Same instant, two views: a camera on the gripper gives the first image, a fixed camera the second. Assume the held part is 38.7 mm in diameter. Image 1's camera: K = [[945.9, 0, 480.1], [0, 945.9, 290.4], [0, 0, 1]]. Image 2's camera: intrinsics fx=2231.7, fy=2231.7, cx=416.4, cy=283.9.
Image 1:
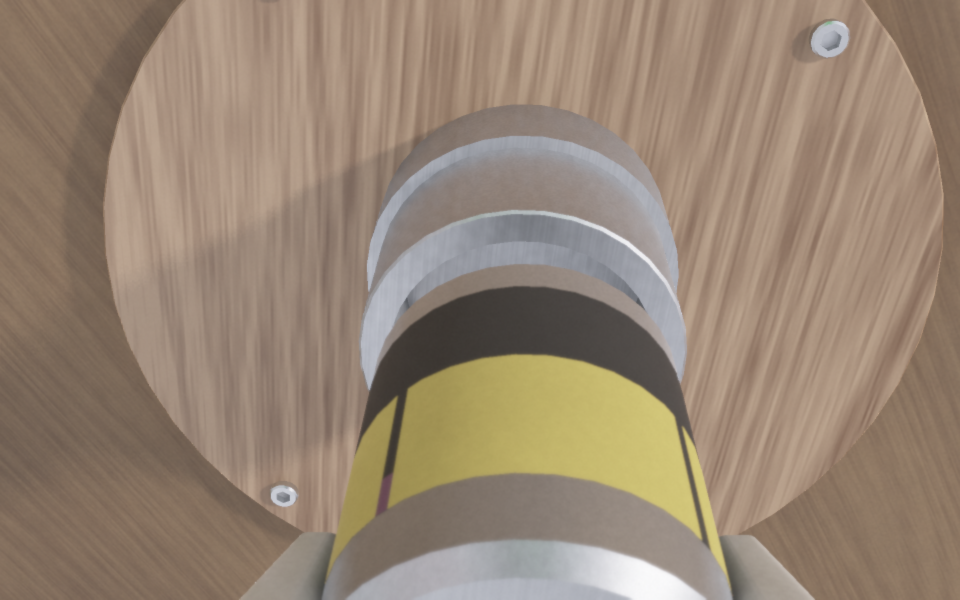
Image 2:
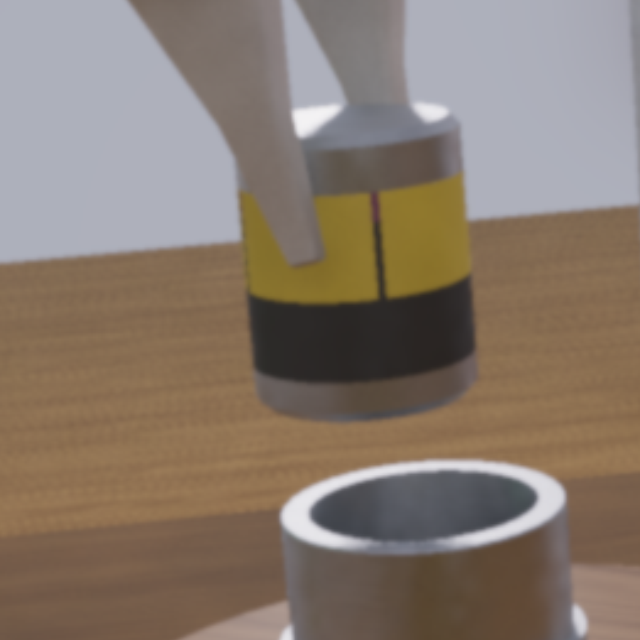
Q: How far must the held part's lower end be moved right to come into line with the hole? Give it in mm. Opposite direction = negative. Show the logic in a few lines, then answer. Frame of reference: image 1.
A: Leading end at (524, 387), hole at (521, 359)
Gap along the axis ≈ 19.3 mm
Pushed straight in, it lands at (524, 309)
Its miss has a component of 2.8 px right
Scale that way ≈ 6.7 px/mm
Offset = 2.8 / 6.7 = 0.4 mm
Final answer: -0.4
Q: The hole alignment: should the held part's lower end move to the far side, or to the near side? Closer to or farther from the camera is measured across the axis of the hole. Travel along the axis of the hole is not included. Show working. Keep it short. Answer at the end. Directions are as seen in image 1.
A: Image 1: leading end at (524, 387), hole at (521, 359)
Image 2: leading end at (367, 394), hole at (423, 503)
Let g be the gap along the axis, d the offset away from image 1's camera, and s the offset to the right in image 1
s ≈ 0.4 mm
In image 1 it looks 3.6 mm out along the axis: 0.57 g + 0.82 d = 3.6
In image 2 it looks 19.5 mm out along the axis: 0.95 g - 0.12 d + 0.28 s = 19.5
Solving: g = 19.3 mm, d = -9.0 mm
Final answer: Far side
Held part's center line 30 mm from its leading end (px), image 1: (525, 561)
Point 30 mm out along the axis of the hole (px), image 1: (521, 496)
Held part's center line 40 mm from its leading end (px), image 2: (349, 166)
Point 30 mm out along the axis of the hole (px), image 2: (410, 336)
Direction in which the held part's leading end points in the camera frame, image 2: [0.07, 0.97, 0.21]
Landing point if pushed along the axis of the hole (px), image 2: (376, 500)
